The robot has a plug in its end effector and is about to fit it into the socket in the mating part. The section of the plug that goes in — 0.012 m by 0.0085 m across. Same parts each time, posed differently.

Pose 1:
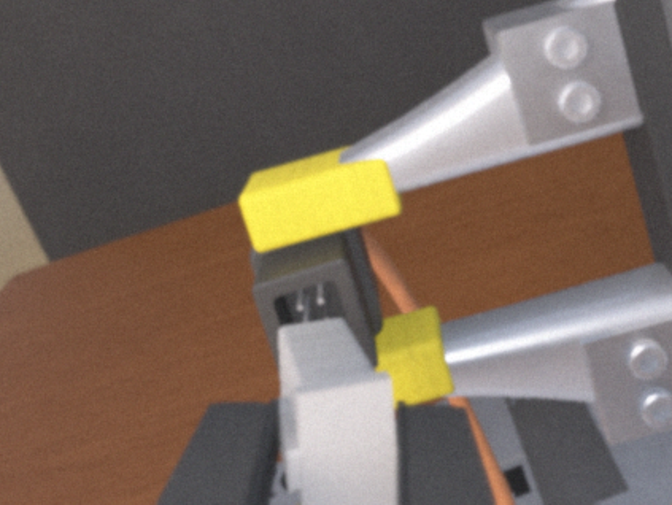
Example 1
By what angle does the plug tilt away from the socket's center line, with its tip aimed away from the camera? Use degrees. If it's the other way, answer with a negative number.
+13

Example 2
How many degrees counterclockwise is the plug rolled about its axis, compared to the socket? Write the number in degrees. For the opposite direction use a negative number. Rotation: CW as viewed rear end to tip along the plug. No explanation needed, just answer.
-14

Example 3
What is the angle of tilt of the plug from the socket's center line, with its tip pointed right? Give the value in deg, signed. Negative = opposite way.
-9

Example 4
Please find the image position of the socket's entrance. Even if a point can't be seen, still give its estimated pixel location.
[316, 329]

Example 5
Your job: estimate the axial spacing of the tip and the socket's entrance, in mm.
10 mm

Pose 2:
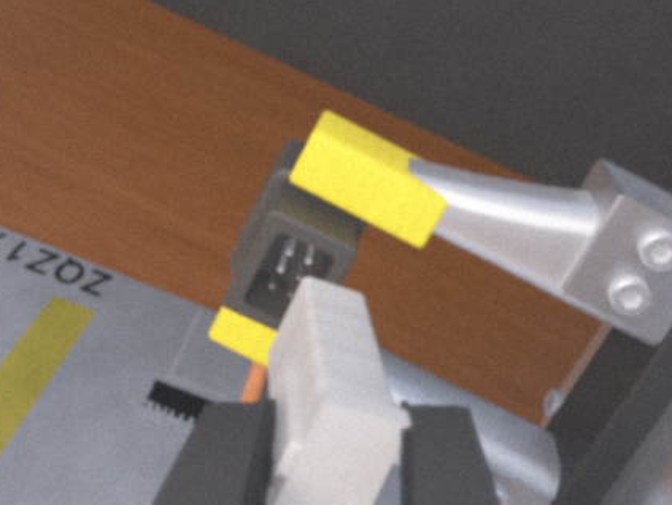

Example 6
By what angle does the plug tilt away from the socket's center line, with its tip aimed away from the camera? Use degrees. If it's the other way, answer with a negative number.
+4

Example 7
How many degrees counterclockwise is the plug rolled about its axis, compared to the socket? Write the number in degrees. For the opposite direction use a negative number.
+2

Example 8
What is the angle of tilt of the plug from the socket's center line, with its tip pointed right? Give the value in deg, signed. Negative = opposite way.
-11

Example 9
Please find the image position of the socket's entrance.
[288, 280]

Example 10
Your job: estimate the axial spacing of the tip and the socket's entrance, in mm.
11 mm

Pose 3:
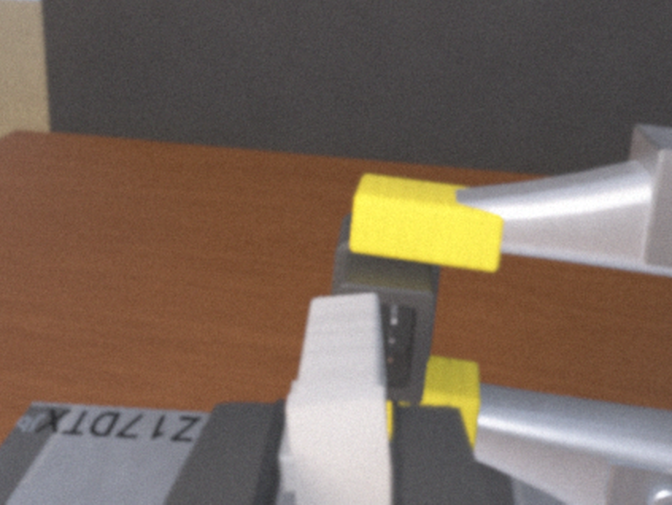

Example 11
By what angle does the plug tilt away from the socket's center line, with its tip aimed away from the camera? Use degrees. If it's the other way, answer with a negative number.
+2

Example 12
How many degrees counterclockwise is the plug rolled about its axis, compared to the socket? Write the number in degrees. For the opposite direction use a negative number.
+11

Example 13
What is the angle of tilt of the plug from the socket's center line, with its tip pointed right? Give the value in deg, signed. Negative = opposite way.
-2

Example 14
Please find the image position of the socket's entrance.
[381, 345]

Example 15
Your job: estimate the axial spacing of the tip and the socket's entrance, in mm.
11 mm

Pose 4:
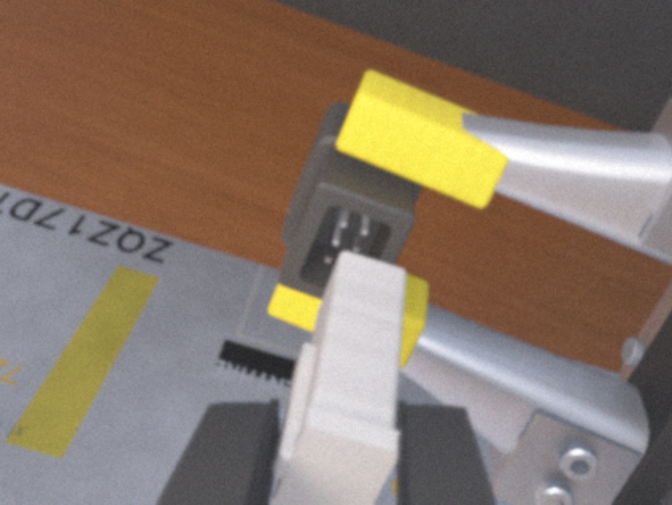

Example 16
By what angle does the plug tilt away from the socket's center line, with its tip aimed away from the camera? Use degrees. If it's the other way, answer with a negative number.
-8

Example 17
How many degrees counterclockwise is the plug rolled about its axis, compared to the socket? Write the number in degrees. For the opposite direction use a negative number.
+3

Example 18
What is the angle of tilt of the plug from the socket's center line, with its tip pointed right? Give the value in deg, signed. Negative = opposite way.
+2

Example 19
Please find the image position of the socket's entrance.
[345, 253]

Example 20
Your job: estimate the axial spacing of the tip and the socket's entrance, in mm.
6 mm

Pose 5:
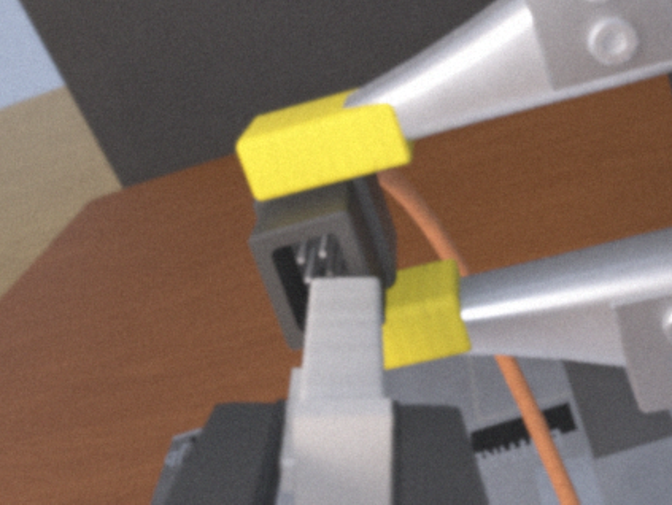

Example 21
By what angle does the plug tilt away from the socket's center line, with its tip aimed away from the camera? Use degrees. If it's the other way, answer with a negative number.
-1

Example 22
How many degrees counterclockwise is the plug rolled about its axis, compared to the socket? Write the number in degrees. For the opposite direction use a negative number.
-18

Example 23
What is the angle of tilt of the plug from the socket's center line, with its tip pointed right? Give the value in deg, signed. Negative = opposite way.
-3

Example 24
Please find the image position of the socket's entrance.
[317, 283]

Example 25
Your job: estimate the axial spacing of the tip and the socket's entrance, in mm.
3 mm

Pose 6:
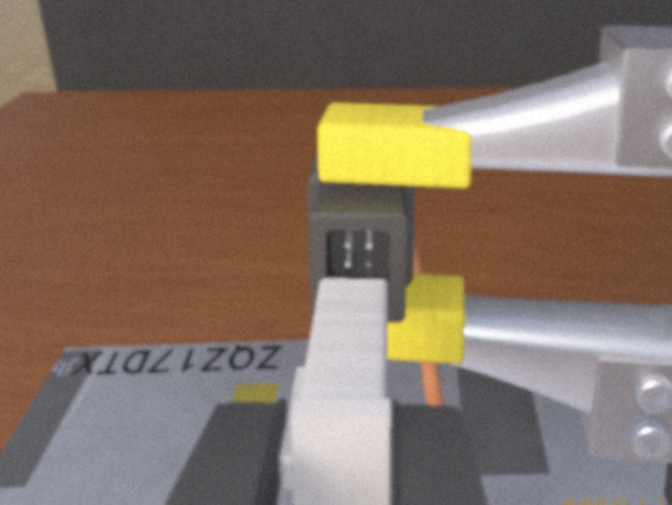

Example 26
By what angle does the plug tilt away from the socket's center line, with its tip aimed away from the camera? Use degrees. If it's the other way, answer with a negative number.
0

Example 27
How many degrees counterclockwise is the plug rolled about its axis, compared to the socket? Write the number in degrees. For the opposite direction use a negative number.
0

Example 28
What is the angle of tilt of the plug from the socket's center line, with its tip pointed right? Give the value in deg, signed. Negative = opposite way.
0

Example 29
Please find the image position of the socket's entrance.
[358, 270]

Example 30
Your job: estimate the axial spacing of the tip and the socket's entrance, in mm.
11 mm

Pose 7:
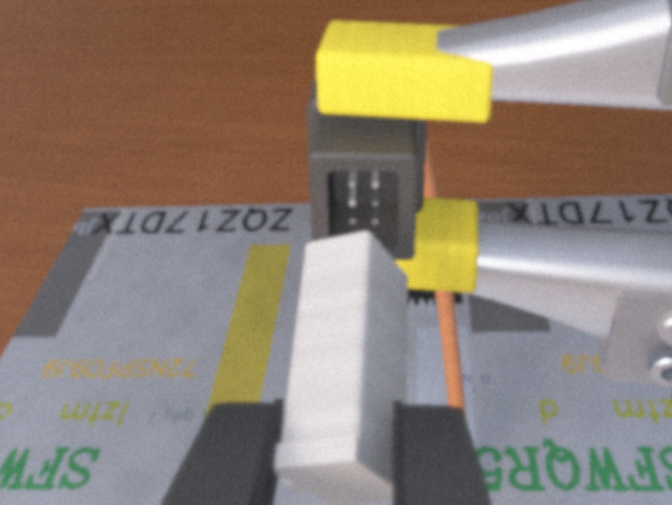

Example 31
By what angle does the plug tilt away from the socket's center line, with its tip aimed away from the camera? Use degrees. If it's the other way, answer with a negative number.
-18

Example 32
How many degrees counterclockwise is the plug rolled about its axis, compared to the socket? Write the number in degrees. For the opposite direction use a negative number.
+24

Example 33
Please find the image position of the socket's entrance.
[363, 210]

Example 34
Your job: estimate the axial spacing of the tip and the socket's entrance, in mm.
7 mm

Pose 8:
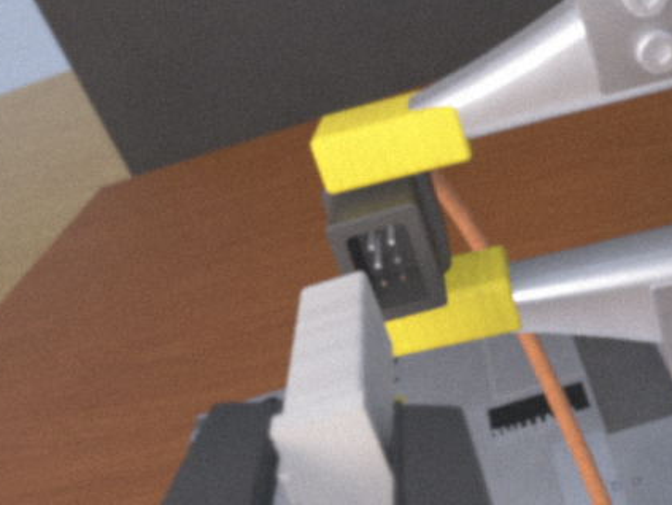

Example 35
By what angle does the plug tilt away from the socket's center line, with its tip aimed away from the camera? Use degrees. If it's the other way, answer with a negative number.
-1

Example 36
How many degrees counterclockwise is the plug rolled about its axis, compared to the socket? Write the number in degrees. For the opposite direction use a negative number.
+1

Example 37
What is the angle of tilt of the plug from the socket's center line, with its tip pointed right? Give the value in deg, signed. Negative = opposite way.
-2

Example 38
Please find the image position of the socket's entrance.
[387, 268]

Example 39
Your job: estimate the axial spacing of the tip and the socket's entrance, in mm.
12 mm
